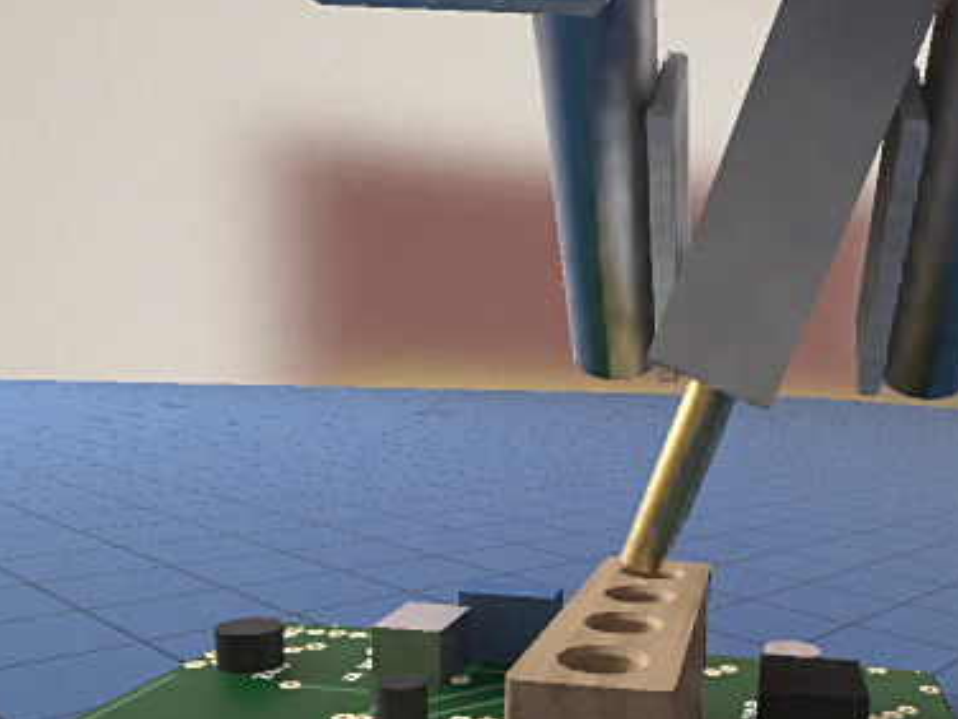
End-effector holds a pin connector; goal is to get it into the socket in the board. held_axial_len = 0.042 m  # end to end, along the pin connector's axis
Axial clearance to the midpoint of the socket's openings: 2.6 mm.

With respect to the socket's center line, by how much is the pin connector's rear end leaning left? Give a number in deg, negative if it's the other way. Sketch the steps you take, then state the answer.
Lower end at (658, 536)
30 mm back along its center line: (793, 200)
If it were straight, that would be at (676, 173)
The difference has a component of 117.0 px right
At about 12.28 px/mm, that's 117.0 / 12.28 = 9.5 mm
Its rear end leans asin(9.5 / 30) = 18° that way, so its lower end points left
So: -18
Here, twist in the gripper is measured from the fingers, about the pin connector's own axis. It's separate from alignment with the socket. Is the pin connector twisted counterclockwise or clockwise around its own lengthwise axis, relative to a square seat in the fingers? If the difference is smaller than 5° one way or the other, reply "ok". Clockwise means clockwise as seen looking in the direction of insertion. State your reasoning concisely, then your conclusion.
Across its lower end, its midline runs from (642, 529) to (675, 542)
Square in the fingers, that would run from (642, 529) to (675, 542)
So it's rolled about 0°
So: ok
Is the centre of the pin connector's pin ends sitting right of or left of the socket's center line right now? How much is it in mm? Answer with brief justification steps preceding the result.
Lower end at (658, 536), socket at (632, 607)
Gap along the axis ≈ 2.6 mm
Pushed straight in, it lands at (657, 564)
Its miss has a component of 22.6 px right
Scale that way ≈ 12.36 px/mm
Offset = 22.6 / 12.36 = 1.8 mm
So: 1.8 mm right
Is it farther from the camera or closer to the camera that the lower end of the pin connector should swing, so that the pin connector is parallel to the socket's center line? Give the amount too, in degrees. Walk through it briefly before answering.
If it were straight, the pin connector would be seen about 79° from end-on
It's seen about 77° from end-on
Its rear end leans 79 - 77 = 2° closer to the camera, so its lower end points farther from the camera
So: 2° closer
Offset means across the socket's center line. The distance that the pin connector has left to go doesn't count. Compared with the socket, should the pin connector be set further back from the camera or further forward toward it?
Further forward
